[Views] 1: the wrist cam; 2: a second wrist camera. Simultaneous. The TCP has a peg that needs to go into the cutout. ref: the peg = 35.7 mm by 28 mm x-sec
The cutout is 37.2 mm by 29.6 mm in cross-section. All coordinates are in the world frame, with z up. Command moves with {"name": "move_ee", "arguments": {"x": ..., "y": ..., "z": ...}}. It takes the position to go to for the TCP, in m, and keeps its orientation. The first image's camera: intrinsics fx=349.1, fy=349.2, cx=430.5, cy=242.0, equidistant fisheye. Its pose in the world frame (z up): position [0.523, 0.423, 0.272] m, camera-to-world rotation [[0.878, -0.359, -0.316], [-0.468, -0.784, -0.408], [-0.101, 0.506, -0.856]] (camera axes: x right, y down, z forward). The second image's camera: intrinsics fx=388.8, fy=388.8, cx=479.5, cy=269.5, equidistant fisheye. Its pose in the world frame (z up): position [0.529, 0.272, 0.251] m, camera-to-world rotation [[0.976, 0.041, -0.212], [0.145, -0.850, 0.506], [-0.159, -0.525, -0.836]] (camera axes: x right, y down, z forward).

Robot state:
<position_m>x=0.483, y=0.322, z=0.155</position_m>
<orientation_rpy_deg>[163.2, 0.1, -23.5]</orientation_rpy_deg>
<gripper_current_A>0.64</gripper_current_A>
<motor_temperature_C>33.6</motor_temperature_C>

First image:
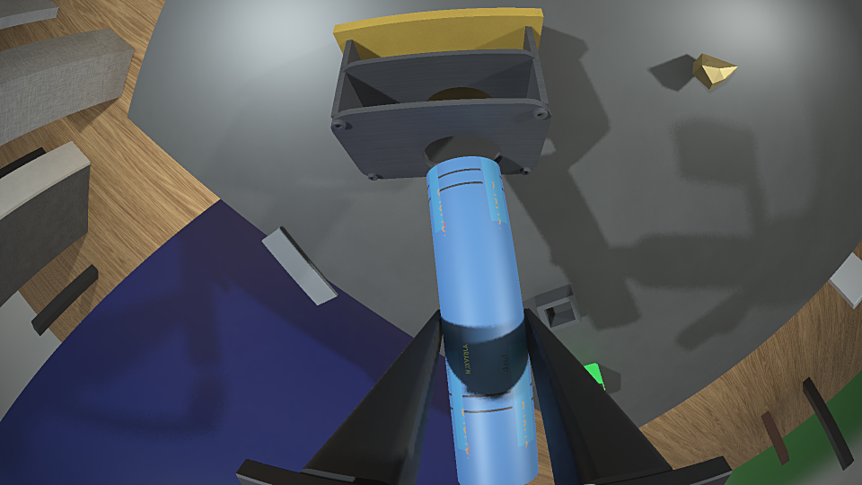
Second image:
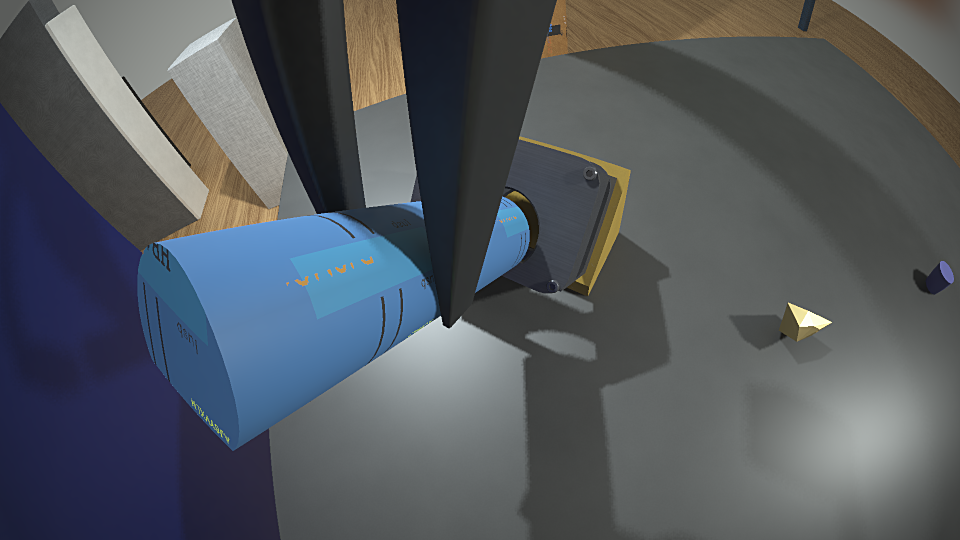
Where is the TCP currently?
x=0.483, y=0.322, z=0.155
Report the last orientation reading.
[163.2, 0.1, -23.5]
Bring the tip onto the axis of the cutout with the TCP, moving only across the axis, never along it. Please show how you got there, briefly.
Now at x=0.483, y=0.322, z=0.155
Move by x=0.000, y=0.002, z=0.002
x: 0.483 + 0.000 = 0.483
y: 0.322 + 0.002 = 0.324
z: 0.155 + 0.002 = 0.157
Answer: {"name": "move_ee", "arguments": {"x": 0.483, "y": 0.324, "z": 0.157}}
